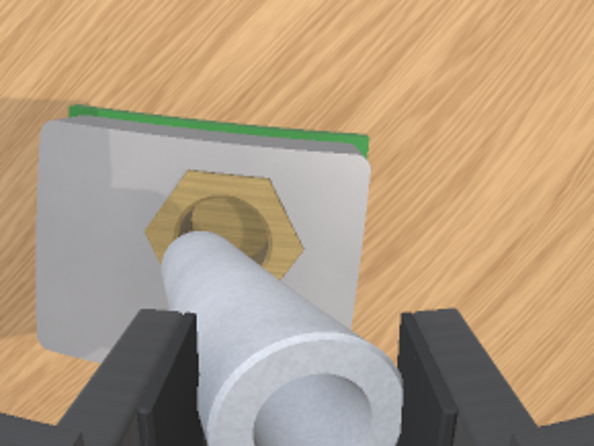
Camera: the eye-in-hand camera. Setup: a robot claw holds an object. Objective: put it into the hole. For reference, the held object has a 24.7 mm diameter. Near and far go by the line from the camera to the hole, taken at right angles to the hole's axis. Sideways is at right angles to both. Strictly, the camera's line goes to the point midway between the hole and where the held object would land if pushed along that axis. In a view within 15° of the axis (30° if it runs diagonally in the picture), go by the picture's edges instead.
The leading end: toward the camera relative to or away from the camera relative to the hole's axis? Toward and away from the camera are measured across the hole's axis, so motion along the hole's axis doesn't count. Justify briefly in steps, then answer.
Leading end at [201, 269], hole at [222, 242]
Gap along the axis ≈ 11.8 mm
Pushed straight in, it lands at [207, 257]
Its miss has a component of 19.9 px away from the camera
Scale that way ≈ 2.8 px/mm
Offset = 19.9 / 2.8 = 7.1 mm
Answer: away
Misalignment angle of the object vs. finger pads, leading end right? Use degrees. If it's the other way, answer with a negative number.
-16
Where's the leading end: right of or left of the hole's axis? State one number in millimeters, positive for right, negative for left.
-2.2
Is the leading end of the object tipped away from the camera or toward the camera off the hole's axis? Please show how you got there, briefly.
Leading end at [201, 269]
50 mm back along its center line: [227, 308]
If it were straight, that would be at [163, 340]
The difference has a component of 51.0 px toward the camera
At about 3.8 px/mm, that's 51.0 / 3.8 = 13.4 mm
Its back end leans asin(13.4 / 50) = 16° that way, so its leading end points away from the camera
Answer: away
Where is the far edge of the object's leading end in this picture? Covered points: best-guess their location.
[186, 304]
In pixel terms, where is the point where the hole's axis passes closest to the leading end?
[217, 253]
